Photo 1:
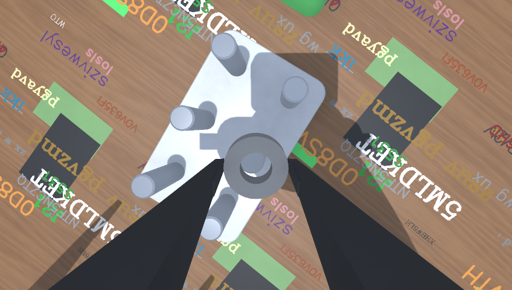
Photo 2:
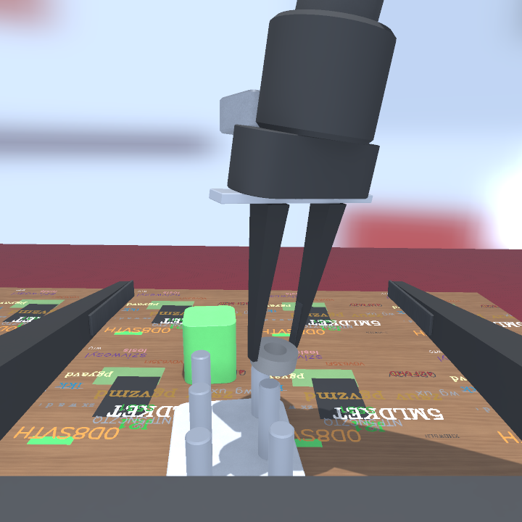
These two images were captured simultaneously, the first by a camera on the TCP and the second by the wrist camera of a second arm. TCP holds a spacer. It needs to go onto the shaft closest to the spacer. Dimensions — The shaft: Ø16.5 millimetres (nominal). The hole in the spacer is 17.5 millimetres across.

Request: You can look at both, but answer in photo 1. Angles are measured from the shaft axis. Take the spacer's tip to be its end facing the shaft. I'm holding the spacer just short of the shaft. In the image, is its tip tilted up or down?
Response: Up
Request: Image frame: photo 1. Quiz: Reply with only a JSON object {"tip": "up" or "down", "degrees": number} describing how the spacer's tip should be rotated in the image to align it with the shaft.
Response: {"tip": "down", "degrees": 8}
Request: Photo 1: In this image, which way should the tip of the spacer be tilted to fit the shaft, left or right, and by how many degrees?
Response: Right, 4 degrees
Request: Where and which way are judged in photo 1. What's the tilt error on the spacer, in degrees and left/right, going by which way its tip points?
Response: 4° left
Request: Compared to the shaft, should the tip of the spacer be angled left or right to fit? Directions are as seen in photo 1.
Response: Right.
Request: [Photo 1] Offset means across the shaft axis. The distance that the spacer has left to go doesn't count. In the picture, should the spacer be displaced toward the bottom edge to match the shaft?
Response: Yes
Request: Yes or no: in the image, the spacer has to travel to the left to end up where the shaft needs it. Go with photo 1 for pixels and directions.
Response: Yes
